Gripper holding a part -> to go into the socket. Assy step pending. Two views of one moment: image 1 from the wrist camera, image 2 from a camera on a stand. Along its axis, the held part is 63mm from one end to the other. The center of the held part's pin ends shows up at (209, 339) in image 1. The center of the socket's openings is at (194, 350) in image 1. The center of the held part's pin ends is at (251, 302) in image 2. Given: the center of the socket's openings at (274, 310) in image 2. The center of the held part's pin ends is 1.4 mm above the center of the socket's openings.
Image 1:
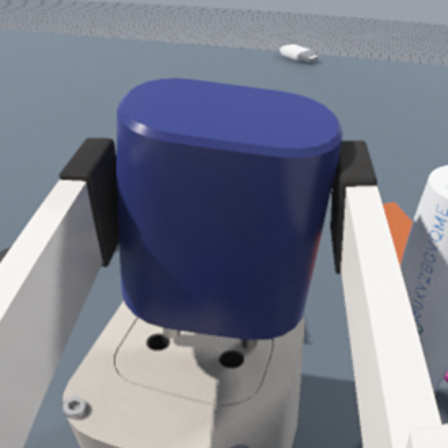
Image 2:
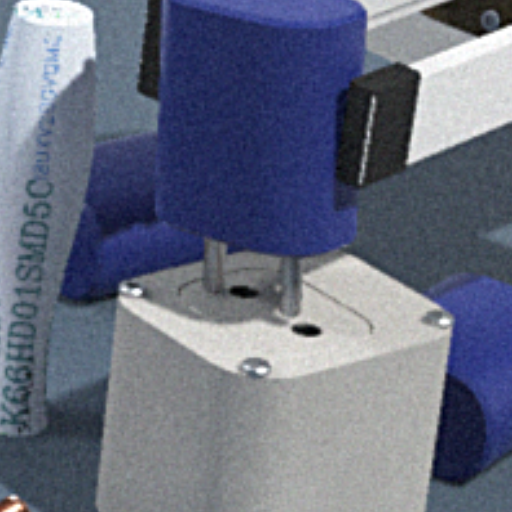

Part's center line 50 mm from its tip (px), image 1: (224, 170)
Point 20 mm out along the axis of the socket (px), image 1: (187, 293)
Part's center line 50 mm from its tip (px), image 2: (261, 61)
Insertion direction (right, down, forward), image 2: [-0.07, 0.93, 0.35]
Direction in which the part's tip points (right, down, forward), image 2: [-0.01, 0.96, 0.26]
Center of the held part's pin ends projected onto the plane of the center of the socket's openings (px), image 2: (250, 308)
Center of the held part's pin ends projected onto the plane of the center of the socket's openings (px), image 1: (210, 342)

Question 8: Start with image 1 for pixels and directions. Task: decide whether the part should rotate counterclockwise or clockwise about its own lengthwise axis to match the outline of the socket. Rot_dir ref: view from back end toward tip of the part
Clockwise

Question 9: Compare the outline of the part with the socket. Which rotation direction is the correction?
Clockwise

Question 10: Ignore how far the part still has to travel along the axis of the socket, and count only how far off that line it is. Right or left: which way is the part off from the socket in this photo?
It's off to the right.

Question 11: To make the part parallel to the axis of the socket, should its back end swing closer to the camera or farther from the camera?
Farther

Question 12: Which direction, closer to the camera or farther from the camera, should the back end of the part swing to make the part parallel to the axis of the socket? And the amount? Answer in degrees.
Farther, 3°

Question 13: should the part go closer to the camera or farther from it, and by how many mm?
closer to the camera, 2 mm

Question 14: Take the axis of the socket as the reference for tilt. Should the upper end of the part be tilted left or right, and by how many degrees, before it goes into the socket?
Left, 6 degrees
